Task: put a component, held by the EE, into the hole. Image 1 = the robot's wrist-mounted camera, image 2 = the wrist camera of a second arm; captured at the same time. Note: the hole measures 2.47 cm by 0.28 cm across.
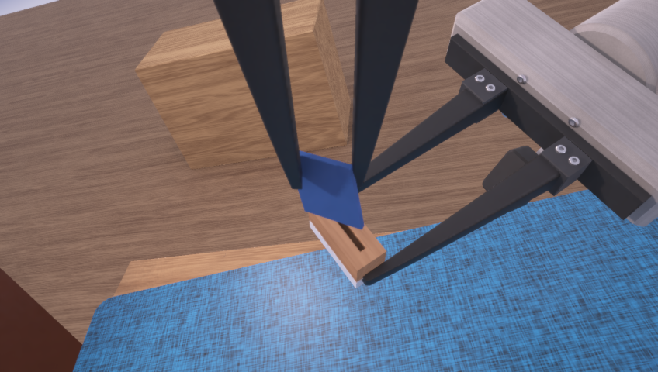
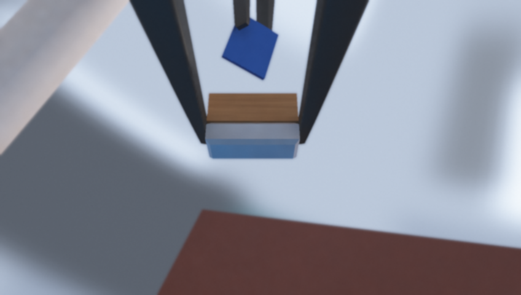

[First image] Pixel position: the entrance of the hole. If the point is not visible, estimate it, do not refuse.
(345, 227)

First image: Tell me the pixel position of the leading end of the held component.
(333, 218)

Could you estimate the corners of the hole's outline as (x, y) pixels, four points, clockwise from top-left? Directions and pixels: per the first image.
(326, 208), (332, 205), (365, 247), (360, 251)

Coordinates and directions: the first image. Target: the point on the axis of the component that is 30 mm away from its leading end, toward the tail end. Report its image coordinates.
(319, 162)

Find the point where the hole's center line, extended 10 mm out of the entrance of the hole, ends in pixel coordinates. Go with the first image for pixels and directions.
(346, 217)

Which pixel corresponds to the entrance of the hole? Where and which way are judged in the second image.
(253, 103)

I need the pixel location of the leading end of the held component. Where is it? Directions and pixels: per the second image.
(243, 68)

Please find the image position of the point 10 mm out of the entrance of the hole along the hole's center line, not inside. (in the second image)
(253, 85)

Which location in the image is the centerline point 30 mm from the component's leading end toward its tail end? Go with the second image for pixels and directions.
(258, 26)

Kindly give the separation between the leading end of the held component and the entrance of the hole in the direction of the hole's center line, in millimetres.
28.3 mm

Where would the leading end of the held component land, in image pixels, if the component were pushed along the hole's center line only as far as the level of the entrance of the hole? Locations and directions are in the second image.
(242, 115)

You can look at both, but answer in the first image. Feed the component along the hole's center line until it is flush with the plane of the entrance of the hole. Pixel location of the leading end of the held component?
(334, 248)

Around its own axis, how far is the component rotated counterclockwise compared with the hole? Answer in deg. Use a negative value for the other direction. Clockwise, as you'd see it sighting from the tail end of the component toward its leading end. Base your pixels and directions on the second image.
28

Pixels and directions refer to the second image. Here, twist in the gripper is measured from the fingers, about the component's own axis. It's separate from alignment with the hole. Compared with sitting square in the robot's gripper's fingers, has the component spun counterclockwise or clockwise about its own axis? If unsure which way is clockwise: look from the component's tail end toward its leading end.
clockwise

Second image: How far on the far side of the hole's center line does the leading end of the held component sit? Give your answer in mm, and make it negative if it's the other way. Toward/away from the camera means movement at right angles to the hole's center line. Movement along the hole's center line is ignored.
9.5

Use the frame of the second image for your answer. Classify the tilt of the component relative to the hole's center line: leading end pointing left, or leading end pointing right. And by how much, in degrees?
left, 14 deg

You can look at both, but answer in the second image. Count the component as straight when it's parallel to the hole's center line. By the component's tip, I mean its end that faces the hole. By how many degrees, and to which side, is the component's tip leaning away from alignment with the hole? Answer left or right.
14 degrees, left

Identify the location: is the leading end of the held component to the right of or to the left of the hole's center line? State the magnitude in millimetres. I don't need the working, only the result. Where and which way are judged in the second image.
left, 4.9 mm

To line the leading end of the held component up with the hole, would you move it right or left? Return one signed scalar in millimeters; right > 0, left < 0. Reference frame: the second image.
4.9

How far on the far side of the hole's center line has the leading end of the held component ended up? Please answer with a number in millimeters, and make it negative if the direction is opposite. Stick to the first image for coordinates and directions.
-9.6
